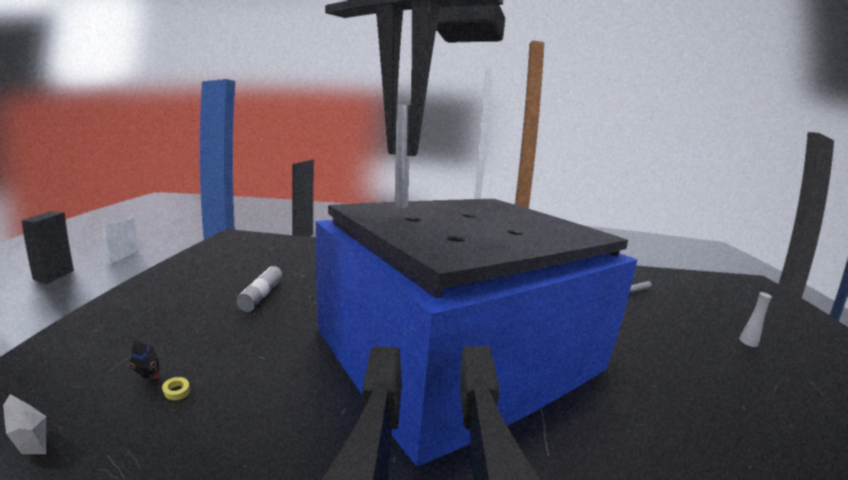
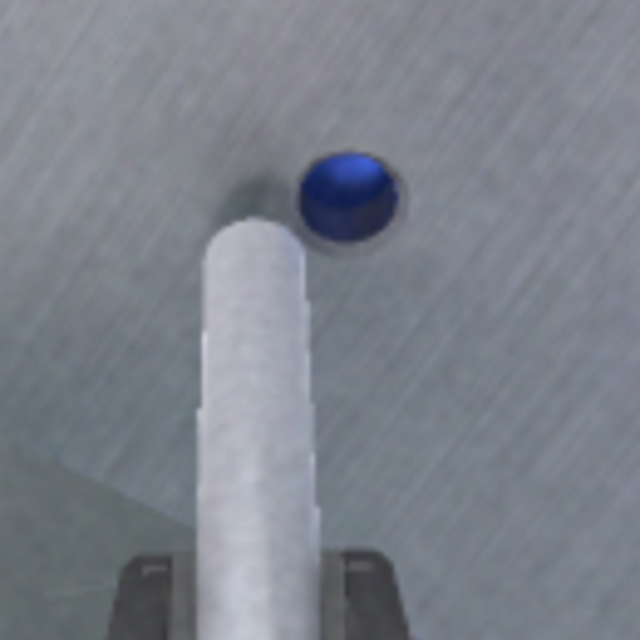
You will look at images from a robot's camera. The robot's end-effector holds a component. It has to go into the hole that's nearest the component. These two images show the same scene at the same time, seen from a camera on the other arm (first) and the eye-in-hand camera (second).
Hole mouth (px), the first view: (412, 219)
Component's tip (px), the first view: (401, 206)
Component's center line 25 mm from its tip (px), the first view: (402, 163)
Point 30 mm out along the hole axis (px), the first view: (416, 168)
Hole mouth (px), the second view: (348, 205)
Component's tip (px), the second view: (254, 260)
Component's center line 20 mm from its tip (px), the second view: (256, 451)
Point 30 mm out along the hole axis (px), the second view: (373, 454)
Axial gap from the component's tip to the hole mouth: 6.8 mm
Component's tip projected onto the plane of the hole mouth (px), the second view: (254, 212)
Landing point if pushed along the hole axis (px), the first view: (400, 217)
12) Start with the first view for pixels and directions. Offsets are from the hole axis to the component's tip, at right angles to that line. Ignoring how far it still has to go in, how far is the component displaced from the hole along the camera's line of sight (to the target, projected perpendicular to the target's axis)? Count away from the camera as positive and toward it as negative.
+3.3 mm
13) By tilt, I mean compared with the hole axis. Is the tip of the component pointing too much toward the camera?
No
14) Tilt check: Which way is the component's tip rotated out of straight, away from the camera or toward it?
The tip is rotated 4° away from the camera.
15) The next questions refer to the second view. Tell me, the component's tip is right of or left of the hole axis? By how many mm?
8.0 mm left
